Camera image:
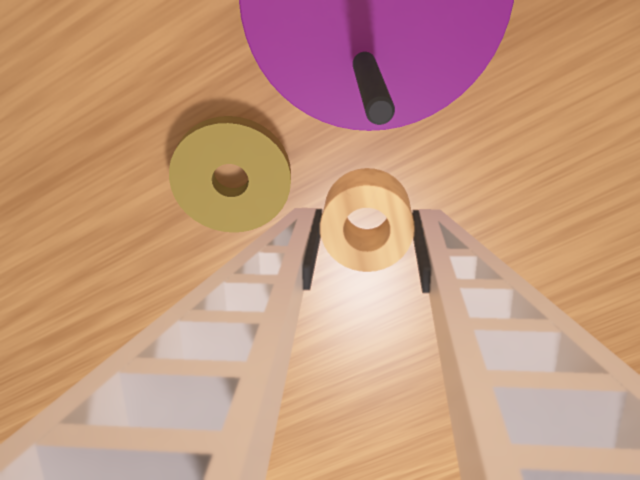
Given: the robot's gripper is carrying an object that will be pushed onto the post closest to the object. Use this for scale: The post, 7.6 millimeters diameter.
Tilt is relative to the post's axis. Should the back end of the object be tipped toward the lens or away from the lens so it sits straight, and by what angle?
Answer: Away from the lens, 10°
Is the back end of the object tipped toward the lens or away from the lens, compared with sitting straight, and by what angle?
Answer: Toward the lens, 10°
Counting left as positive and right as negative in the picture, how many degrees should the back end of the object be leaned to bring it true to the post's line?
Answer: -3°
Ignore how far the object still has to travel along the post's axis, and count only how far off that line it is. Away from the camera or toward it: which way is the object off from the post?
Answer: away
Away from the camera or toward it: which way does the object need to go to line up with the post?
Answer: toward
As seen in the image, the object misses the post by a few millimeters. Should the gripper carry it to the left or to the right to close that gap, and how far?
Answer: To the right, 8.4 mm
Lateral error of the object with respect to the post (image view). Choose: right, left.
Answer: Left
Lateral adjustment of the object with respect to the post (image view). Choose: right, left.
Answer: Right
